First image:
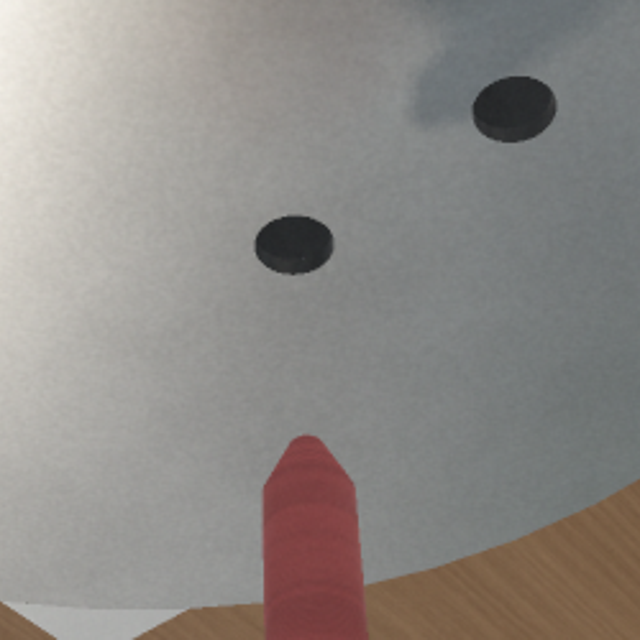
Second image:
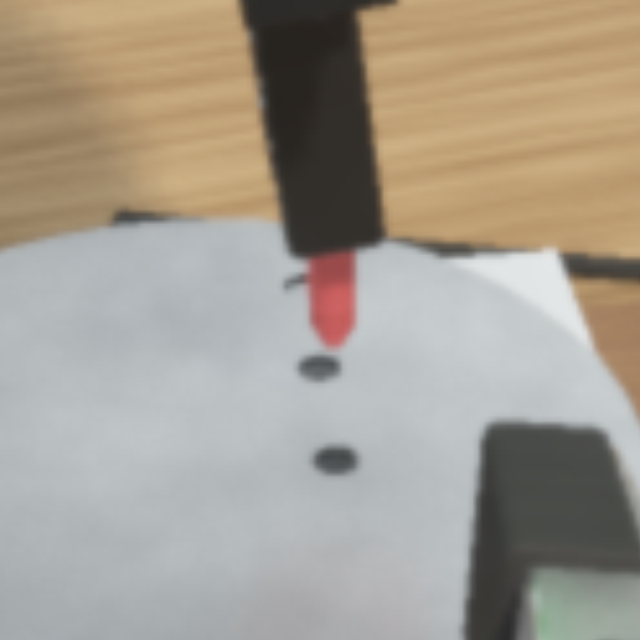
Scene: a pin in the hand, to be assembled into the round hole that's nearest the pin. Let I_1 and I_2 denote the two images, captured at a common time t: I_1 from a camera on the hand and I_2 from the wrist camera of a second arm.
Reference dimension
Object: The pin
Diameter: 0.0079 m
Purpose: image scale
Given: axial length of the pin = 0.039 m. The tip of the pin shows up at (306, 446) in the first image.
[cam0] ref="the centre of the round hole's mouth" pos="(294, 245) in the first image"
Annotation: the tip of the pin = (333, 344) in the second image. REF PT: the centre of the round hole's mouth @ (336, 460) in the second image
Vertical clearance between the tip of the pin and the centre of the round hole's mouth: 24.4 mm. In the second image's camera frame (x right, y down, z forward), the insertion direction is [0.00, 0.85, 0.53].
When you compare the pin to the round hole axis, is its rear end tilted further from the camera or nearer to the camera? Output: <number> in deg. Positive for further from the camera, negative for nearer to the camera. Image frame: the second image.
0
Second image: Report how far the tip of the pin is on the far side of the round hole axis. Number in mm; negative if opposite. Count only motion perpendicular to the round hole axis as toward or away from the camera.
0.0
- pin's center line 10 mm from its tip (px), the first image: (311, 551)
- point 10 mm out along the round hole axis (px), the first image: (298, 320)
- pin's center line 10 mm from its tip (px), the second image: (332, 294)
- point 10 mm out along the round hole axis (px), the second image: (335, 413)
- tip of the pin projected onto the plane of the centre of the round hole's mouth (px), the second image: (335, 460)
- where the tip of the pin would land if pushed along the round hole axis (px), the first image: (294, 245)
